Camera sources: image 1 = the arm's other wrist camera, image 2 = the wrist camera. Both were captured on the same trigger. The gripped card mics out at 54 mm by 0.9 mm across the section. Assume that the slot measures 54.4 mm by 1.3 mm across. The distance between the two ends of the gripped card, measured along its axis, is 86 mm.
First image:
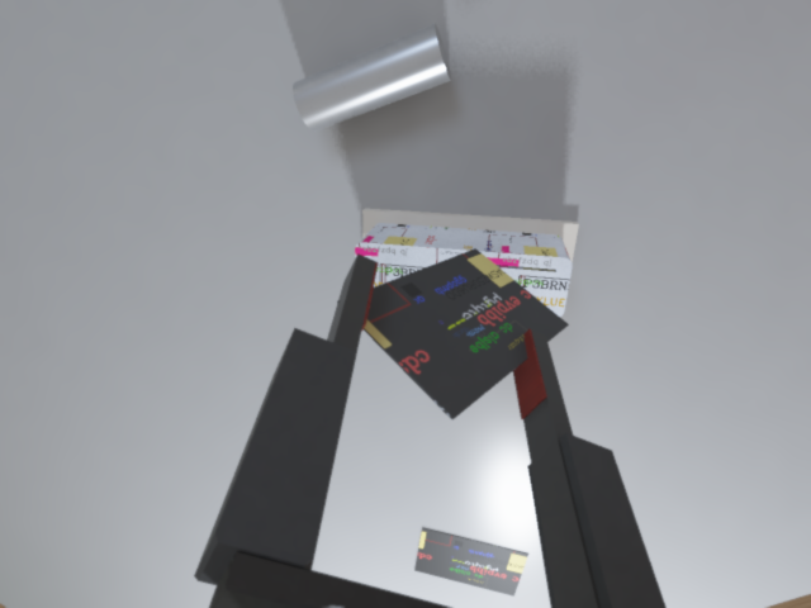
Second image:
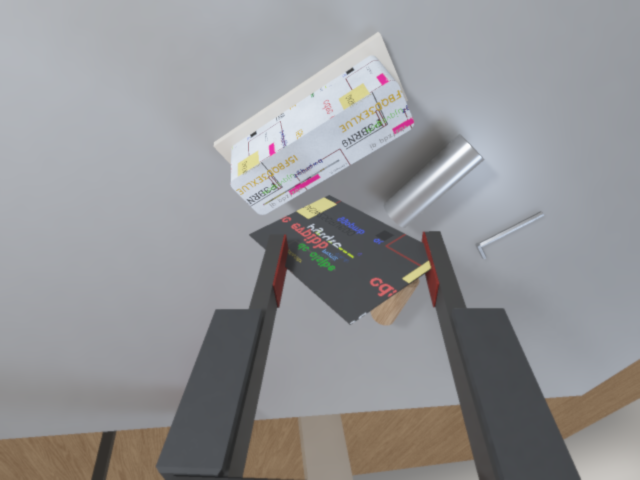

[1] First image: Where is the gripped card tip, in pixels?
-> (519, 285)
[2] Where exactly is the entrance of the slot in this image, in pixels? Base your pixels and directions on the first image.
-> (499, 266)
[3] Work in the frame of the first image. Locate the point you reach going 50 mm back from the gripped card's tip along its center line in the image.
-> (456, 320)
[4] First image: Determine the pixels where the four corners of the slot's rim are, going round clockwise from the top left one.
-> (446, 260), (555, 269), (554, 272), (446, 263)
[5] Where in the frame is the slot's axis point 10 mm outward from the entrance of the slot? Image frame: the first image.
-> (499, 273)
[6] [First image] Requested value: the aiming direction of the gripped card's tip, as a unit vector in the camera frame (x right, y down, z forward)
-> [0.64, -0.29, 0.71]
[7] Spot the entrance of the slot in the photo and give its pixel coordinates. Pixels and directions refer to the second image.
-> (300, 183)
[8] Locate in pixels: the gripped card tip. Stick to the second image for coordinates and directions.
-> (291, 214)
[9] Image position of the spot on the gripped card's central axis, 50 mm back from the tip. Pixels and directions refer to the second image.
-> (346, 250)
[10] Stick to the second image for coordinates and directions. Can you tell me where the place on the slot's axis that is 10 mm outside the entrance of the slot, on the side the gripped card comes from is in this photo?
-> (302, 193)
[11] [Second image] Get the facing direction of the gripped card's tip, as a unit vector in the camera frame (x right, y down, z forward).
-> [-0.57, -0.39, 0.72]
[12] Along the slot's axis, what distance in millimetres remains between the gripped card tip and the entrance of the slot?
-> 22 mm
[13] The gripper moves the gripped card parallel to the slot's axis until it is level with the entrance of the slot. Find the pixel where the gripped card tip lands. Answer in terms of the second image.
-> (287, 190)
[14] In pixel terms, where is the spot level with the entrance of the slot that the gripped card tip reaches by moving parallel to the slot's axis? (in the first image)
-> (518, 268)
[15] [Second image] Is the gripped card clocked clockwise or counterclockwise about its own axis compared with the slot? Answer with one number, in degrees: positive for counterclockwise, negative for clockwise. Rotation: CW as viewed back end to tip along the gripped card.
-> -25
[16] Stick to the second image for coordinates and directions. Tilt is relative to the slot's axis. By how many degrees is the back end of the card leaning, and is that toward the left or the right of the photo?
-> 27°, toward the right.
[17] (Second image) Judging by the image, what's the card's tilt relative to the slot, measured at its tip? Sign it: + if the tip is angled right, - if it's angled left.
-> -27°
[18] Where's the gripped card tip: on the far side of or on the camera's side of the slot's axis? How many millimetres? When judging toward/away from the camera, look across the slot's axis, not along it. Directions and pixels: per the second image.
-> Far side, 4 mm
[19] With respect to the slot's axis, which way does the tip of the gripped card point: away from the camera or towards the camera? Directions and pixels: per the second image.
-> Away
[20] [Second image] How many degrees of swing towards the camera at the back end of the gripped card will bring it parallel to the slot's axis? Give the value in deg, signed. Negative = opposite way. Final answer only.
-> -12
